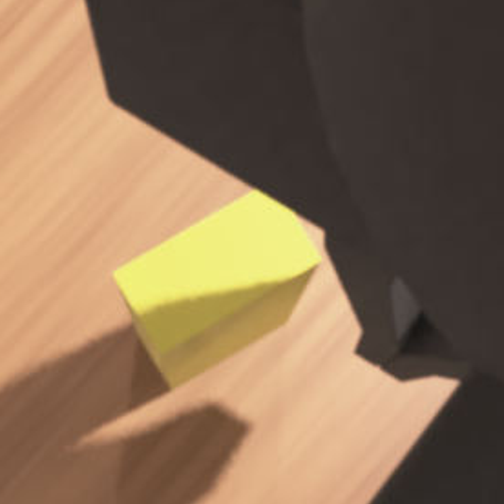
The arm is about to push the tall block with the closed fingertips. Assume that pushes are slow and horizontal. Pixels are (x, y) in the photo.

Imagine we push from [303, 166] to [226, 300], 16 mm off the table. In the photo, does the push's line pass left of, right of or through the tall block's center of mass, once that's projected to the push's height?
Through it

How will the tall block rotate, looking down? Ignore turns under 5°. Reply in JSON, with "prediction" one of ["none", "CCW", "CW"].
{"prediction": "none"}
